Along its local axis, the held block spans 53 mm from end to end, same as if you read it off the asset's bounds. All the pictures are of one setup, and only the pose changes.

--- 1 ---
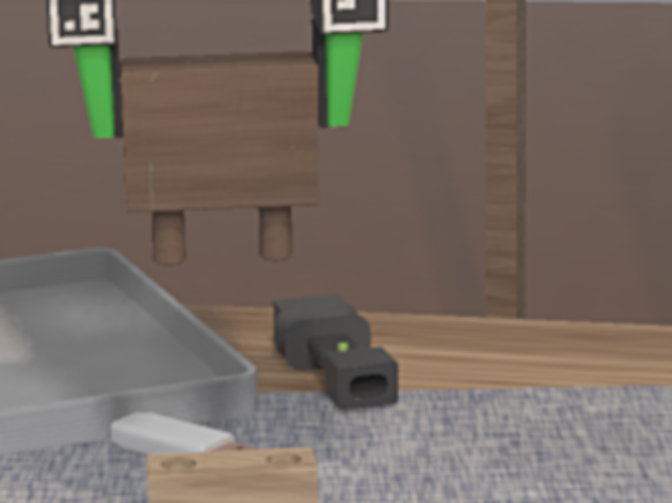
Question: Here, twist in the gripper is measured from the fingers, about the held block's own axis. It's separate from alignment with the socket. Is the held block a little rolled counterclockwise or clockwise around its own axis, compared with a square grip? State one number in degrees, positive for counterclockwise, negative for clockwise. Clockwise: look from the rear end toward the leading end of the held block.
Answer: 0.0
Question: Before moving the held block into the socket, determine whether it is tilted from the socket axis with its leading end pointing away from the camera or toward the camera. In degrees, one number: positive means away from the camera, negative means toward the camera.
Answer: 0.0
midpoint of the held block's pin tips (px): (222, 259)

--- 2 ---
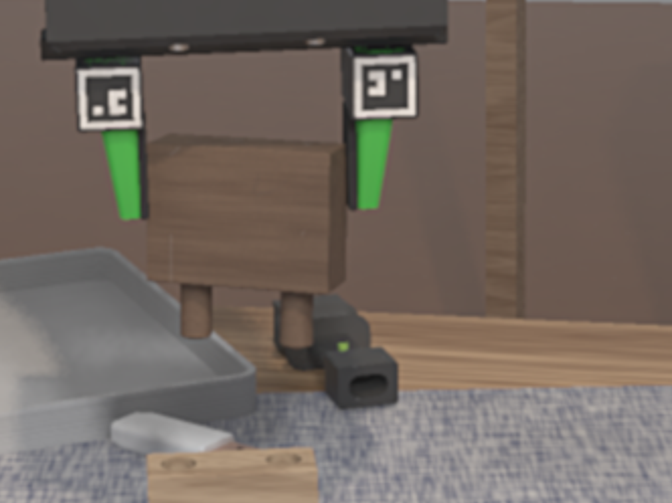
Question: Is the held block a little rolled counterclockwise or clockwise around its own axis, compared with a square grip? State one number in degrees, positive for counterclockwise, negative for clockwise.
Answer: -21.1
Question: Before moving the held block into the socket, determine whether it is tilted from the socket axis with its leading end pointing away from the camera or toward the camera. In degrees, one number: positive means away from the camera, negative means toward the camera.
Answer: -4.7
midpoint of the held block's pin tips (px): (245, 340)

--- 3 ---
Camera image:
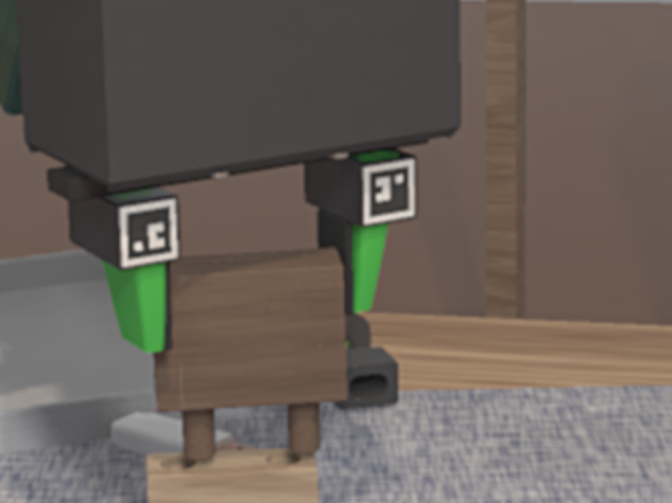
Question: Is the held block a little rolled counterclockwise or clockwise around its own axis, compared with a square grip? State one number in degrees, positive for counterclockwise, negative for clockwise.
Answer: -24.2
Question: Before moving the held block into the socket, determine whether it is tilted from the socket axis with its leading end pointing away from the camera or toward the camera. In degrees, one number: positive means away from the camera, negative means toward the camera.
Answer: 0.0
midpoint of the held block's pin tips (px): (252, 452)

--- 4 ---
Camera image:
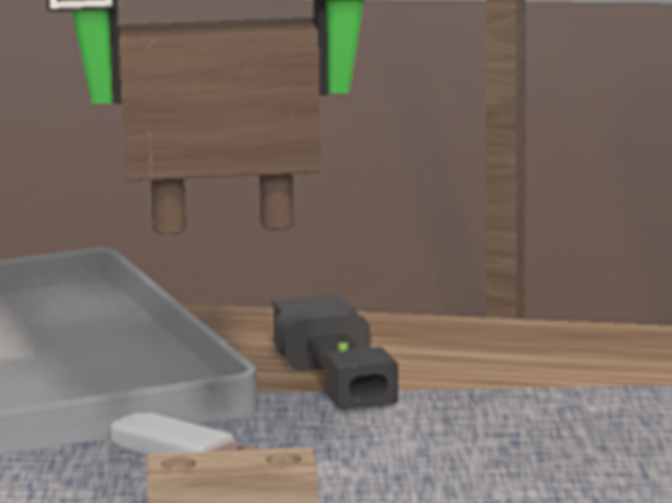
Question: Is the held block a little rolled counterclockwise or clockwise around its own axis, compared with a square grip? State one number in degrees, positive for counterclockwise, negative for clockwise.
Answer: 0.0
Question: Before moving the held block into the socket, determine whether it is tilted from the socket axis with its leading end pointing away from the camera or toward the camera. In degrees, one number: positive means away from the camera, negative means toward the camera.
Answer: 0.0
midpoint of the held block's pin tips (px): (223, 228)

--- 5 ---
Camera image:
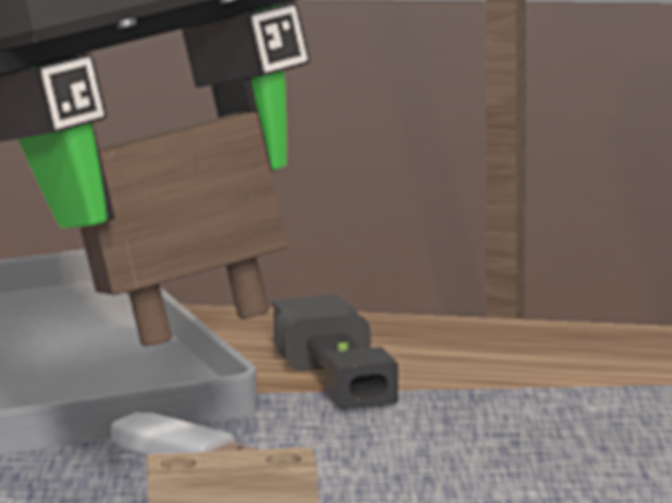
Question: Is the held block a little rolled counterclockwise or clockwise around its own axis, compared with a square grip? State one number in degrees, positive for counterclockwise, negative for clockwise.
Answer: -19.9
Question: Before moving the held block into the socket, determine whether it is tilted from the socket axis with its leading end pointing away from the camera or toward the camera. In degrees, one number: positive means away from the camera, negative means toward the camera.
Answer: -10.3
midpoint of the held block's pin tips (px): (205, 328)

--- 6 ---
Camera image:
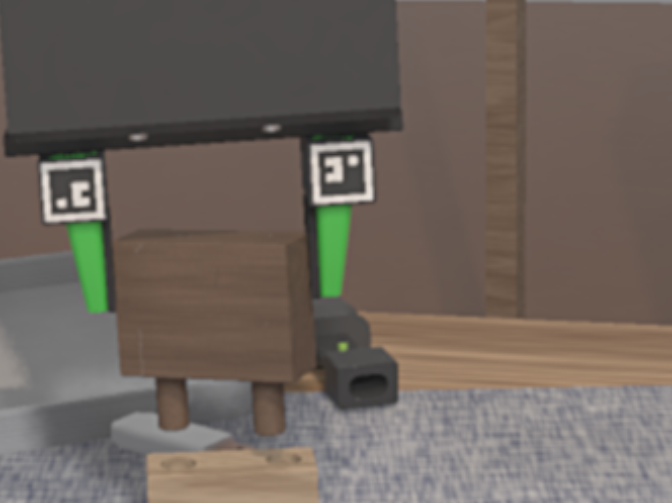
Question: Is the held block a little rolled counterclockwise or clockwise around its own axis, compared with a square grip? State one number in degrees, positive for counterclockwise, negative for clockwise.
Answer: -25.2
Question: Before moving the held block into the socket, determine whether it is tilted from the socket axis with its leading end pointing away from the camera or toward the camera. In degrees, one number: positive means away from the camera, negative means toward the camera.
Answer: -5.6
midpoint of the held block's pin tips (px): (221, 430)

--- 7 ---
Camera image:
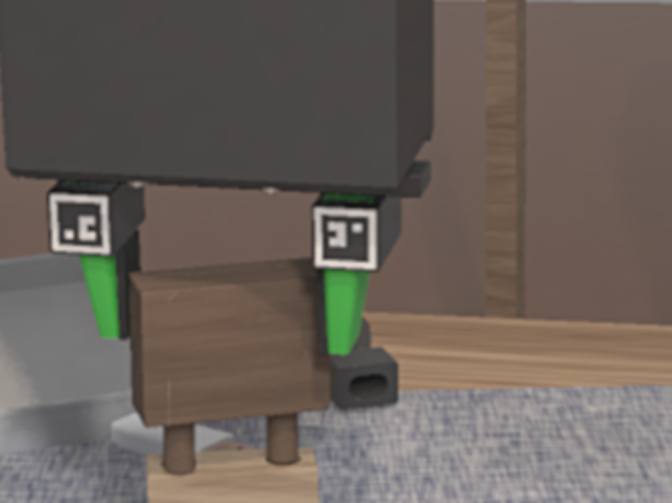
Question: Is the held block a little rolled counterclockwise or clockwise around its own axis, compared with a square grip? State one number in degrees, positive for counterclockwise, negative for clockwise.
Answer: +27.7
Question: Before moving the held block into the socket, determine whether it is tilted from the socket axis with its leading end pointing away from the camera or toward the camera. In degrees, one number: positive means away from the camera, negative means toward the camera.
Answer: +1.5
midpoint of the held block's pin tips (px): (231, 463)

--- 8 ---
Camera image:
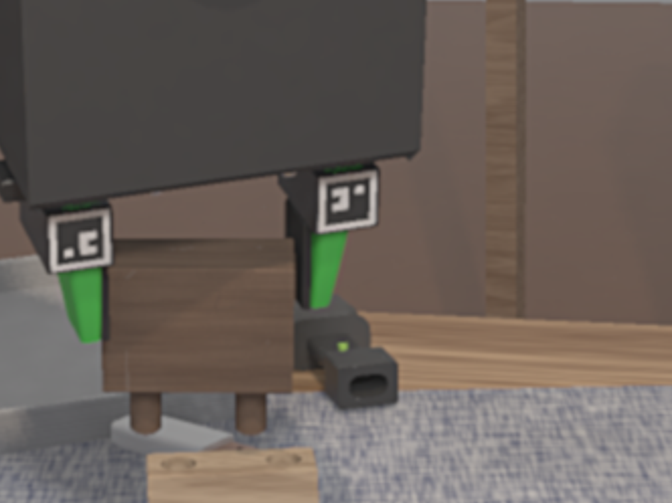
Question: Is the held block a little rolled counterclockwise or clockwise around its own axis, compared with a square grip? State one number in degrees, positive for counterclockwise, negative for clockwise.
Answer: -18.1
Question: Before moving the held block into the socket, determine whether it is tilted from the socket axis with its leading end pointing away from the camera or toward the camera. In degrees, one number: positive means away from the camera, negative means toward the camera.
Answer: +11.8
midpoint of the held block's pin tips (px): (198, 427)
